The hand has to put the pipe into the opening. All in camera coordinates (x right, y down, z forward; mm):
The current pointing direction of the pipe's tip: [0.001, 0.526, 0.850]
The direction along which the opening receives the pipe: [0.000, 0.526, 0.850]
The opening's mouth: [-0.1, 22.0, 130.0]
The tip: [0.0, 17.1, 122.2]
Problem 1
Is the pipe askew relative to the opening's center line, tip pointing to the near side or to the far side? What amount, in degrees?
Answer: 0 degrees

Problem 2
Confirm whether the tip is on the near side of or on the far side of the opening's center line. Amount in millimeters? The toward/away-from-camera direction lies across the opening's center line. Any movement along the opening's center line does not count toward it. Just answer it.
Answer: 0 mm

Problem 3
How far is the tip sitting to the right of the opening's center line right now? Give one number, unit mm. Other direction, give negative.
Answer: 0
